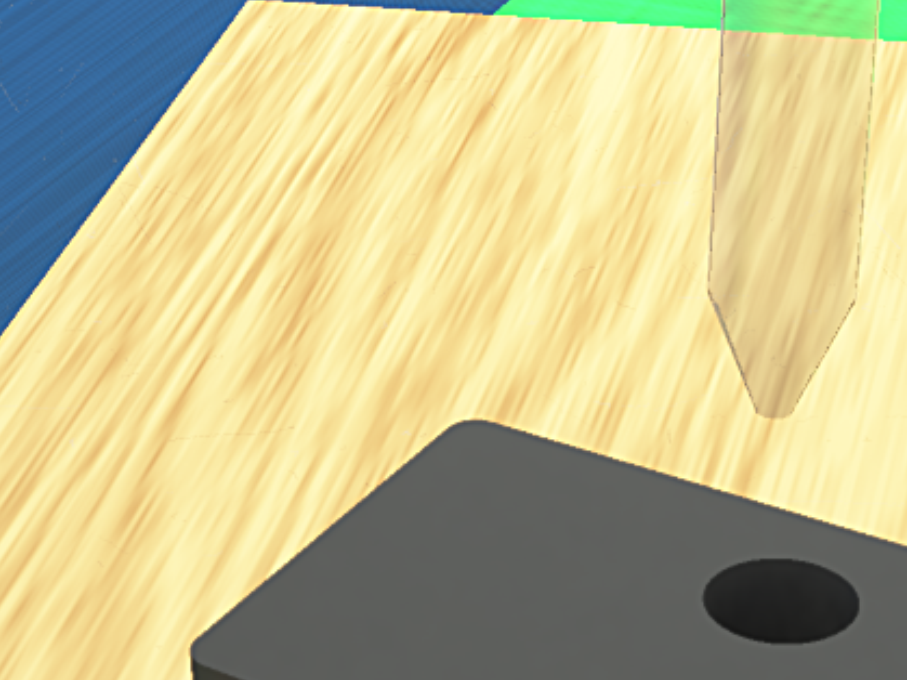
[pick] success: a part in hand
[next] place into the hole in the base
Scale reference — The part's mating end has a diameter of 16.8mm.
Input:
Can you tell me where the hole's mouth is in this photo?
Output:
(780, 600)
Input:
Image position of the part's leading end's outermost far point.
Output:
(774, 403)
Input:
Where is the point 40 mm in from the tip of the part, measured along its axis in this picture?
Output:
(795, 86)
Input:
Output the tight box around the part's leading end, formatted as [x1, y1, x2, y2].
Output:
[755, 403, 792, 419]
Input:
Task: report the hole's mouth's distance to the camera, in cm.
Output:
38.6 cm
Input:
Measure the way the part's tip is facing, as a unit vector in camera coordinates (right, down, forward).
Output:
[0.04, 0.91, 0.42]
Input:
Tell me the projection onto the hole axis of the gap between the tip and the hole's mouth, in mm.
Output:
26 mm
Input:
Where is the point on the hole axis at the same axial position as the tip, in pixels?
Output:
(787, 412)
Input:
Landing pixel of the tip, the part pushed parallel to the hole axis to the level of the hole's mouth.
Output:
(767, 599)
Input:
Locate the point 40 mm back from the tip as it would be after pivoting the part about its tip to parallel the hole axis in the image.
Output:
(784, 98)
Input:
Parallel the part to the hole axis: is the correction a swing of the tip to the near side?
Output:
no
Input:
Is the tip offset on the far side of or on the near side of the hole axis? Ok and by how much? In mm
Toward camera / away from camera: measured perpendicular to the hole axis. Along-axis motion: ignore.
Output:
0 mm
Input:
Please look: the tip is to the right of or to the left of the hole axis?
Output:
left
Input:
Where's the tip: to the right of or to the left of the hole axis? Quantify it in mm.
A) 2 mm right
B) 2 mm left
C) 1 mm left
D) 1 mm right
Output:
B
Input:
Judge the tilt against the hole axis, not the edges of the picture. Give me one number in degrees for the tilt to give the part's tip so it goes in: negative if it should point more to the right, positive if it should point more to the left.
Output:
-2°
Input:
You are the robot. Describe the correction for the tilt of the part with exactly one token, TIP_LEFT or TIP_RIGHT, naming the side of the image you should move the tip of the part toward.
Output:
TIP_RIGHT
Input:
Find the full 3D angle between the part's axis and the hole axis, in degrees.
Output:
5°
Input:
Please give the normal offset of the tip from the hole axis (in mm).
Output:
2 mm
